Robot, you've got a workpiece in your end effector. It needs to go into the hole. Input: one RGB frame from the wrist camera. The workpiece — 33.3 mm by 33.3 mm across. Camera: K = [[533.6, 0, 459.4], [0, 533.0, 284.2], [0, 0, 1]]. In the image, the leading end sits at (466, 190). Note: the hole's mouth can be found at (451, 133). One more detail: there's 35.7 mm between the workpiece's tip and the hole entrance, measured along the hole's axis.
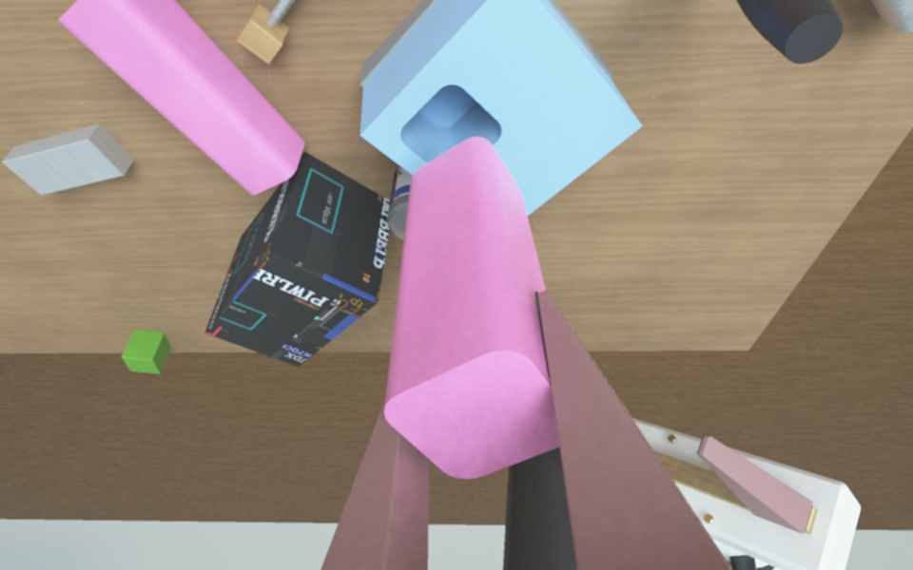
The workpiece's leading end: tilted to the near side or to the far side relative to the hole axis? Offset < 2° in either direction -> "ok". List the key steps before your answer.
If it were straight, the workpiece would be seen about 36° from end-on
It's seen about 27° from end-on
Its tail end leans 36 - 27 = 9° to the near side, so its leading end points to the far side
=> Far side

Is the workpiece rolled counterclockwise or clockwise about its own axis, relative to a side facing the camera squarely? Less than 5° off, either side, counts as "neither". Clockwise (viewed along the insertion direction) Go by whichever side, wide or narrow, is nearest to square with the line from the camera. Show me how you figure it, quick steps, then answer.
Across its leading end, its midline runs from (429, 212) to (506, 167)
Square to the camera, that would run from (421, 193) to (512, 186)
So it's rolled about 28° counterclockwise
=> Counterclockwise

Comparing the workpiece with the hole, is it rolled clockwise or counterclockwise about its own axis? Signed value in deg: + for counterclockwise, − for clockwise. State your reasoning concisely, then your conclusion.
Across its leading end, its midline runs from (429, 212) to (506, 167)
Matched to the hole, that would run from (435, 218) to (500, 160)
So it's rolled about 13° clockwise
=> -13

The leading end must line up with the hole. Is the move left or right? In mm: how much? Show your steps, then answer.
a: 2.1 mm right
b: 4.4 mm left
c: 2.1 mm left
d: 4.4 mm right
Leading end at (466, 190), hole at (451, 133)
Gap along the axis ≈ 35.7 mm
Pushed straight in, it lands at (457, 140)
Its miss has a component of 5.0 px right
Scale that way ≈ 2.42 px/mm
Offset = 5.0 / 2.42 = 2.1 mm
=> c

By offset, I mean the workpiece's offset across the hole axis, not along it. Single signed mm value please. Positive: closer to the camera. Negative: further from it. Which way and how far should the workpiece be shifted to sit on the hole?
3.5

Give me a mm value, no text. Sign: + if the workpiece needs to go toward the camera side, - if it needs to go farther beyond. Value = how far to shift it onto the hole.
3.5

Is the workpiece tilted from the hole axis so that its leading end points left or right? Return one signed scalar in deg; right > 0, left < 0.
3

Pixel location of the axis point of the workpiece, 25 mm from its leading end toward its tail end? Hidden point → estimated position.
(469, 224)

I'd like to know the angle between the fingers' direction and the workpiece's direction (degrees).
7
